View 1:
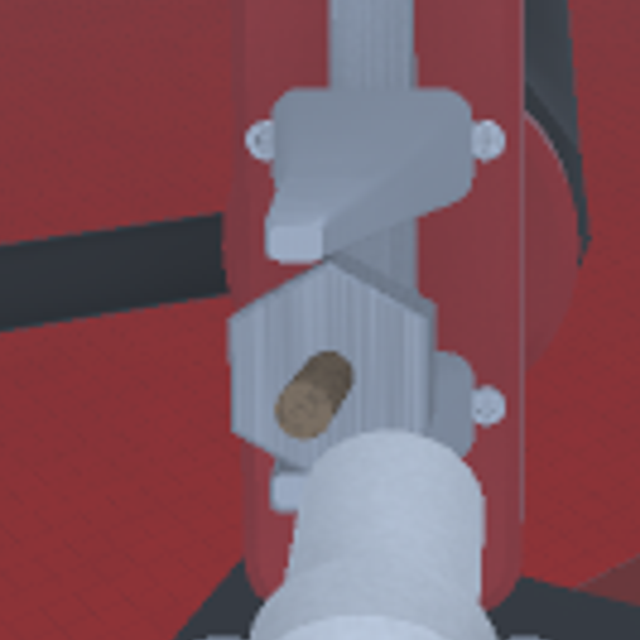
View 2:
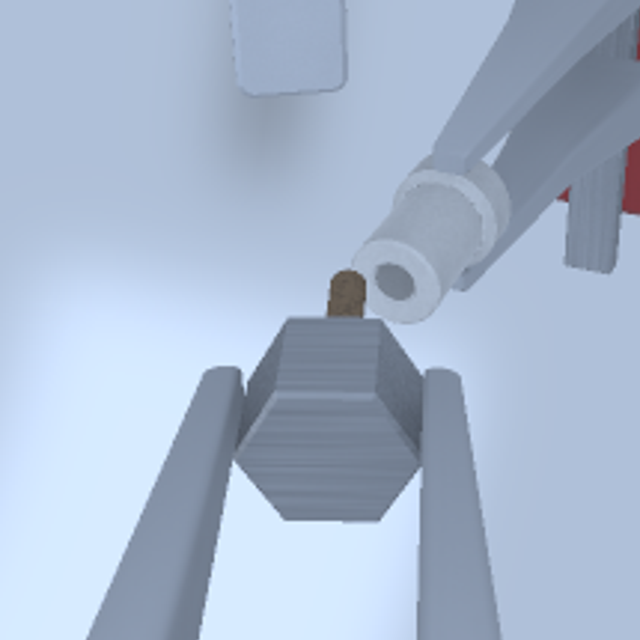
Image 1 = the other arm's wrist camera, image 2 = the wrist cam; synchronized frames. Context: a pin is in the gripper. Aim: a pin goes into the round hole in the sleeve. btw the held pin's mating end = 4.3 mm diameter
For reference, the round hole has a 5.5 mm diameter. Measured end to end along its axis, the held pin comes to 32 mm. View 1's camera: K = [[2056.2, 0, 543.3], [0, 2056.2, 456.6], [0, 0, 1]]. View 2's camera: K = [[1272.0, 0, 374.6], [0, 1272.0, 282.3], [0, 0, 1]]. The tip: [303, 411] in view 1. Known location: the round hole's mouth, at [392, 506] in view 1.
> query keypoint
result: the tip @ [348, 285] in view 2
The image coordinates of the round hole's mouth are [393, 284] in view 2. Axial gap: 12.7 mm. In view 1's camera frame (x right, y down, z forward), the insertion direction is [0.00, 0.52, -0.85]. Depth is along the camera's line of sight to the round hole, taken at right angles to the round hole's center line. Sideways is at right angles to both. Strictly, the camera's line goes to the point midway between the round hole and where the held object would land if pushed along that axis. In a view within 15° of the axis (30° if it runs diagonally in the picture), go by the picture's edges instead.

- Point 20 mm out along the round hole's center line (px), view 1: [409, 366]
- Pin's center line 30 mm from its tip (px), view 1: [341, 358]
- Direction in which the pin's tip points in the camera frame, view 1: [0.00, 0.18, -0.98]
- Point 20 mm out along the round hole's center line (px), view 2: [326, 370]
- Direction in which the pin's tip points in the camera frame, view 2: [0.05, -0.54, 0.84]
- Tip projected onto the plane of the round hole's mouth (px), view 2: [391, 234]
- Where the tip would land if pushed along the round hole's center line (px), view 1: [284, 503]
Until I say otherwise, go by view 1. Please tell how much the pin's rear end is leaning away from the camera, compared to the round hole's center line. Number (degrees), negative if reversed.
21
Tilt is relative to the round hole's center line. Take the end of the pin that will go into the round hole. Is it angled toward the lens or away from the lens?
Toward the lens
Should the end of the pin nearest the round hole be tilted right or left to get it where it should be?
right
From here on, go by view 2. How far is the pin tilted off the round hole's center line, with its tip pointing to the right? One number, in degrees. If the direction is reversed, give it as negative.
-18
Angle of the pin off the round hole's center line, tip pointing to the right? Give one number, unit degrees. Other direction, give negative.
-18
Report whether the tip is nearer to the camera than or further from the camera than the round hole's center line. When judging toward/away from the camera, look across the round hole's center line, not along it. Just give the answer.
Nearer
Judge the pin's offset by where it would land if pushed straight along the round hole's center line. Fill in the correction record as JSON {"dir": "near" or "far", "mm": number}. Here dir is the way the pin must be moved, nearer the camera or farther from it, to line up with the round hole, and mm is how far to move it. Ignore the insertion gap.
{"dir": "far", "mm": 6.2}
